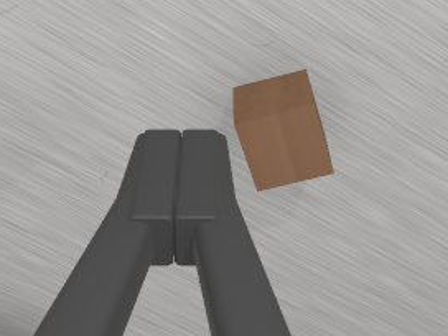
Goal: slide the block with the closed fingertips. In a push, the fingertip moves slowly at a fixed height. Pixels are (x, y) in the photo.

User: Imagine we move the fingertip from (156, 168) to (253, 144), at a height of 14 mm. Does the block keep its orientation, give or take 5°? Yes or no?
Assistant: Yes
